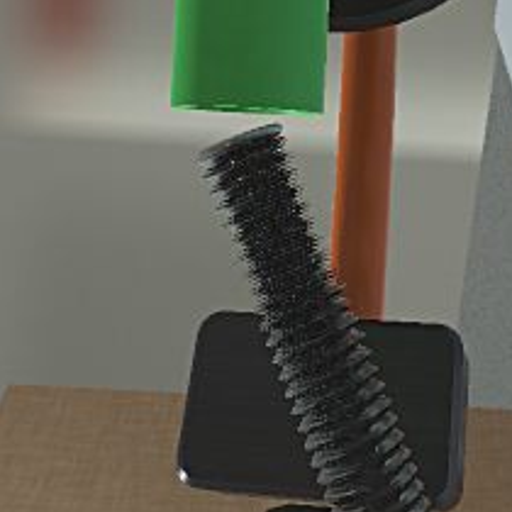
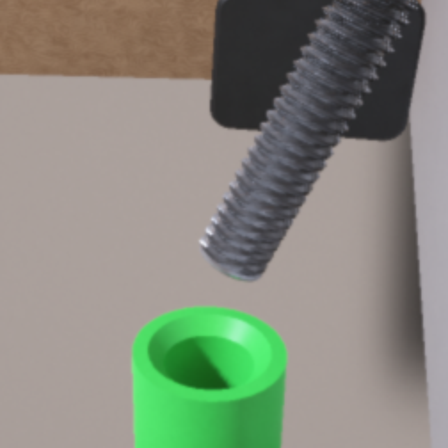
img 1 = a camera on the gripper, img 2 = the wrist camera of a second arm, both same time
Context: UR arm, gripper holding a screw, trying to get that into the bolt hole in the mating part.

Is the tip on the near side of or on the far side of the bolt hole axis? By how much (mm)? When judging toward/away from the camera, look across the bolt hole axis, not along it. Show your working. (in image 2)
Image 2: tip at (229, 260), bolt hole at (209, 349)
Image 1: tip at (238, 139), bolt hole at (247, 110)
Let g be the gap along the axis, d the offset away from image 2's camera, and s the offset to the right in image 2
s ≈ 2.3 mm
In image 2 it looks 11.9 mm out along the axis: 0.81 g + 0.59 d - 0.01 s = 11.9
In image 1 it looks 3.1 mm out along the axis: 1.0 g - 0.04 d - 0.01 s = 3.1
Solving: g = 3.7 mm, d = 15.1 mm
So: Far side, 15.1 mm

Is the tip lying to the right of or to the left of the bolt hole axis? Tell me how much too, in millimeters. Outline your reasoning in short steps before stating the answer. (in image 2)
Tip at (229, 260), bolt hole at (209, 349)
Gap along the axis ≈ 3.7 mm
Pushed straight in, it lands at (228, 283)
Its miss has a component of 18.1 px right
Scale that way ≈ 7.77 px/mm
Offset = 18.1 / 7.77 = 2.3 mm
So: Right, 2.3 mm

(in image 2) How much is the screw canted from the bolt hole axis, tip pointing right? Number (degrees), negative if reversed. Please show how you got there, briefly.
Tip at (229, 260)
30 mm back along its center line: (337, 65)
If it were straight, that would be at (235, 43)
The difference has a component of 102.8 px right
At about 8.33 px/mm, that's 102.8 / 8.33 = 12.3 mm
Its tail end leans asin(12.3 / 30) = 24° that way, so its tip points left
So: -24

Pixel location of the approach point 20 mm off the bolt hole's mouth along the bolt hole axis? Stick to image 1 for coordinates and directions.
(238, 277)

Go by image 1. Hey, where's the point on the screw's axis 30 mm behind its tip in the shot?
(342, 410)

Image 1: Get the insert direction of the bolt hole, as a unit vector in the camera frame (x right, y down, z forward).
[0.04, -1.00, 0.06]

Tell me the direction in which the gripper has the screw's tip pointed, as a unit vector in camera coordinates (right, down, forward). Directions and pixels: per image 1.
[-0.37, -0.93, 0.08]

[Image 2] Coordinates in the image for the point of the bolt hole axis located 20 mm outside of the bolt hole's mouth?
(211, 196)

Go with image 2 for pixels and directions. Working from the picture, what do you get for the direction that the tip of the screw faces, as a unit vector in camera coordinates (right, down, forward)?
[-0.40, 0.84, 0.37]

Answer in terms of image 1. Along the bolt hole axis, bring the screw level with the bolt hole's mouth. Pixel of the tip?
(240, 104)
